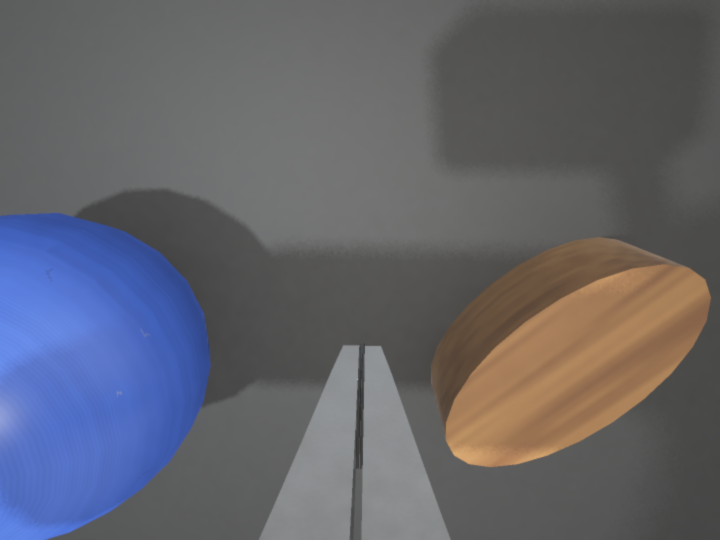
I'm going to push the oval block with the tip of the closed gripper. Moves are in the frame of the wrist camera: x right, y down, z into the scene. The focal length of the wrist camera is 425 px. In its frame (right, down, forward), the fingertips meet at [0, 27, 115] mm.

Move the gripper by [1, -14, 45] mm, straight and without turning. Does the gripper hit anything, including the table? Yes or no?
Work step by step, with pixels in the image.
Path of the gripper's tip: [361, 369] to [363, 305]
Height above the table: 23 mm to -24 mm
After 23 mm, a finger hits the table at [365, 310].
Answer: Yes

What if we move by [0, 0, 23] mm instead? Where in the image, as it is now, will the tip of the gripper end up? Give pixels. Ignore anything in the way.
[361, 352]

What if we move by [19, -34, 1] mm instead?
[432, 243]

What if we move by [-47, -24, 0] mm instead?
[187, 279]
